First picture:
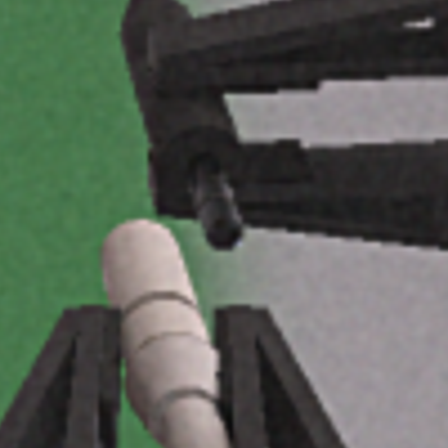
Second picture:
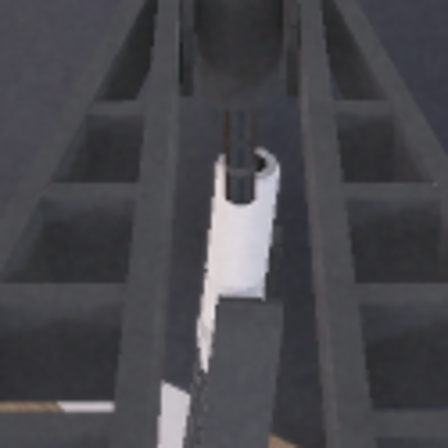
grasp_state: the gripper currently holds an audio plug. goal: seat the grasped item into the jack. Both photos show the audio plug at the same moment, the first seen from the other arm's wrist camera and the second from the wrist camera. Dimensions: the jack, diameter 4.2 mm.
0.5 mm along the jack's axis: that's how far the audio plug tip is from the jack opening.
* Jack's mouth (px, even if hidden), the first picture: [138, 255]
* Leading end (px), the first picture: [225, 237]
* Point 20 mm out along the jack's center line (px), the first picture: [115, 174]
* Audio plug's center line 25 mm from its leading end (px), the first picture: [186, 117]
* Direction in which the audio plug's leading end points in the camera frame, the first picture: [0.13, 0.54, -0.83]
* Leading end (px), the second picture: [240, 199]
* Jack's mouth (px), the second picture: [249, 162]
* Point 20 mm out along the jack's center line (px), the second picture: [268, 5]
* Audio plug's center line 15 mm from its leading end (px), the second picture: [239, 78]
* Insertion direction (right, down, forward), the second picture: [-0.08, 0.88, 0.47]
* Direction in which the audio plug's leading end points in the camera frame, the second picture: [0.02, 0.89, 0.46]
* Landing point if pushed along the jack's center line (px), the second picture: [240, 203]
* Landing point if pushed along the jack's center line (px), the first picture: [226, 239]
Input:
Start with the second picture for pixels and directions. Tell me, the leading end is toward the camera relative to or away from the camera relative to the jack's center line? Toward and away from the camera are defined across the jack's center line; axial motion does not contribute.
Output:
Toward
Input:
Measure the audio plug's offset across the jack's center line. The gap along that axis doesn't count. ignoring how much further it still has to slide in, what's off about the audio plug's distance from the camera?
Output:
it's too close
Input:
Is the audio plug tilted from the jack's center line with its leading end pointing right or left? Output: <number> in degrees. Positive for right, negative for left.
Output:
6
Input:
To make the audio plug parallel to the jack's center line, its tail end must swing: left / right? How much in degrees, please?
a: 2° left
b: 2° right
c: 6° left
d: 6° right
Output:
d
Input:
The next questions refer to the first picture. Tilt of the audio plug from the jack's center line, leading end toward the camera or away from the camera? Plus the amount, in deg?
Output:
6° away
